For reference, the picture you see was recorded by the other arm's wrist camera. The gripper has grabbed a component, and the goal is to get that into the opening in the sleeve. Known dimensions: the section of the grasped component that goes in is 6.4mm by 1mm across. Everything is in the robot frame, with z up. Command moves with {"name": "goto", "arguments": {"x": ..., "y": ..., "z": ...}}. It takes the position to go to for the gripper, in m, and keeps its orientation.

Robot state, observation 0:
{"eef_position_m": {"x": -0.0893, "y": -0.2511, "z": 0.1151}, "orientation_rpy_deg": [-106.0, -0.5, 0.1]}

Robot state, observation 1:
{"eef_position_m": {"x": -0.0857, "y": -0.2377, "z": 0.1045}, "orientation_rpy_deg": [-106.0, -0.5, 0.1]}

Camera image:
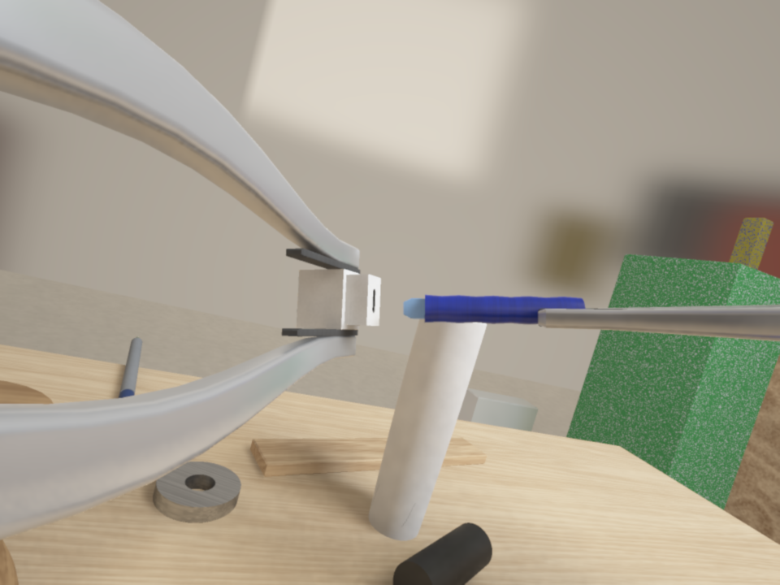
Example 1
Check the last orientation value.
[-106.0, -0.5, 0.1]

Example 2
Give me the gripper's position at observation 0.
{"x": -0.0893, "y": -0.2511, "z": 0.1151}
